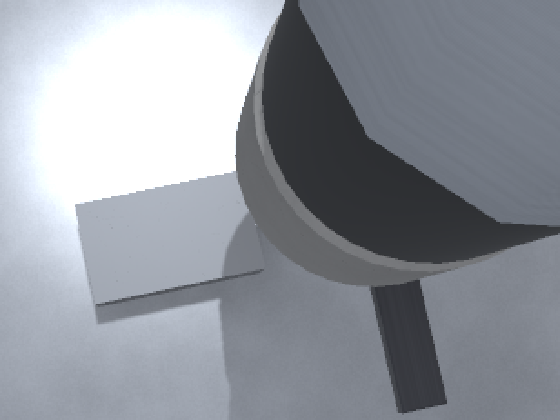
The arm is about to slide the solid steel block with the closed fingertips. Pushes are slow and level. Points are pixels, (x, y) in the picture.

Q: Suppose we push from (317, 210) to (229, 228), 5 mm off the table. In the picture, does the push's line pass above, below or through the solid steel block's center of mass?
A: Through it

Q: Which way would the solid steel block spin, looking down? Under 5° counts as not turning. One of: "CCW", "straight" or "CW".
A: straight
